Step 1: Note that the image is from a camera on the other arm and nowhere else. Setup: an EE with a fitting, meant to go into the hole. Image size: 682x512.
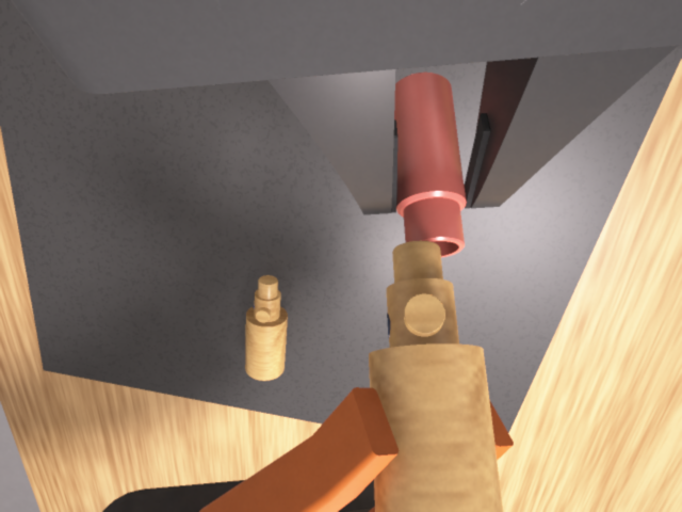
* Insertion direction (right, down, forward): [-0.02, -0.94, 0.33]
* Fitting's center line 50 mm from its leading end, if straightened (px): (436, 490)
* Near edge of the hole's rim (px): (434, 241)
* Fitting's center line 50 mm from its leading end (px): (436, 490)
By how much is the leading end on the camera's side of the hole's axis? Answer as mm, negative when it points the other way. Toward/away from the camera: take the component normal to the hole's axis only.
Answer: 3.4
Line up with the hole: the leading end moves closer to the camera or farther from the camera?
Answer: Farther
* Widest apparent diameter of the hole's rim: 48 px
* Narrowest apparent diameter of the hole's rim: 16 px
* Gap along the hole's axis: 0.6 mm
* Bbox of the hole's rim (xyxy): [411, 241, 459, 257]
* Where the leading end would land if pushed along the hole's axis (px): (415, 246)
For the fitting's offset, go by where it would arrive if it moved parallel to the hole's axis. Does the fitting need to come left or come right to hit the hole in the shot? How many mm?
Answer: Right, 4.4 mm
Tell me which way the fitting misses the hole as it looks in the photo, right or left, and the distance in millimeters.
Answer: Left, 4.4 millimeters
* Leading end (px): (415, 248)
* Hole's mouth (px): (435, 249)
